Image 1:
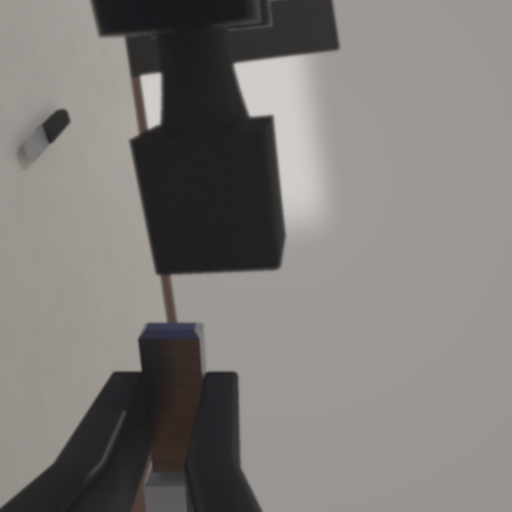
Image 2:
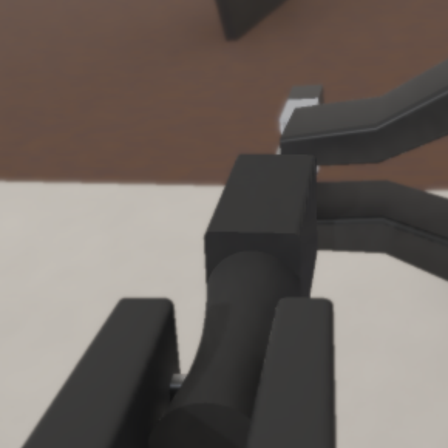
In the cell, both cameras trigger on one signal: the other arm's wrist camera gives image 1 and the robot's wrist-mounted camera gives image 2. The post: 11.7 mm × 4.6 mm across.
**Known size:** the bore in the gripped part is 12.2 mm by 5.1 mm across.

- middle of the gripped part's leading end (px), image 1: (224, 254)
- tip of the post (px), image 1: (171, 325)
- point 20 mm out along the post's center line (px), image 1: (162, 230)
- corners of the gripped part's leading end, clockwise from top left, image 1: (178, 240), (286, 234), (281, 271), (153, 276)
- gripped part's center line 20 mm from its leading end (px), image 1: (208, 140)
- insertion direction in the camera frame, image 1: [0.00, 0.95, 0.30]
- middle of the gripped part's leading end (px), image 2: (278, 207)
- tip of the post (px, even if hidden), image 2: (275, 220)
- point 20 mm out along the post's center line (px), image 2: (256, 278)
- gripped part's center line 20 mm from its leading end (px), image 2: (256, 284)
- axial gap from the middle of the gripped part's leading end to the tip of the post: 17.5 mm
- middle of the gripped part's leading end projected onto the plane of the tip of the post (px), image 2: (291, 164)
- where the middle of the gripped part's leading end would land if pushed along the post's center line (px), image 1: (228, 340)
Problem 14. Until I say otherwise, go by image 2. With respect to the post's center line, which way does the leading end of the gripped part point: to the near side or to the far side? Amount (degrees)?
5.4° to the near side
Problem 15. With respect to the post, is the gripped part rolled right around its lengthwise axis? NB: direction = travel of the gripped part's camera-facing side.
yes
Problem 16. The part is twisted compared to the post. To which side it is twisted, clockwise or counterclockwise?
Clockwise
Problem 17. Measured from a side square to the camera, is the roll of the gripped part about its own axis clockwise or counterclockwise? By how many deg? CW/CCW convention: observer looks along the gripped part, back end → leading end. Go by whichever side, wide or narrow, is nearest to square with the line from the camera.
14.6° counterclockwise
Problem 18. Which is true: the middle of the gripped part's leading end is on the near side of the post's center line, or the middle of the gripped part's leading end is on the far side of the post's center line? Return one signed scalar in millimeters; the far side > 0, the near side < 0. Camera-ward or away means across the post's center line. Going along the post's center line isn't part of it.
-12.2
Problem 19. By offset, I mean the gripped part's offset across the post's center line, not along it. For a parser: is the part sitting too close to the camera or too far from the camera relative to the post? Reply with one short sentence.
It is too close to the camera.
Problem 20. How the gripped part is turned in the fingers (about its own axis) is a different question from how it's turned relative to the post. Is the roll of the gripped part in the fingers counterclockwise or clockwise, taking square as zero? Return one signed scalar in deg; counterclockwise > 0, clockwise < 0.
-1.2
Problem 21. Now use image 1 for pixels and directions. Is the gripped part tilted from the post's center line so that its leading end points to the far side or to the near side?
near side
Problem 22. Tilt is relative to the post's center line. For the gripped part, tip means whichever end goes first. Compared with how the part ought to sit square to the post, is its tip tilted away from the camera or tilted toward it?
Toward it
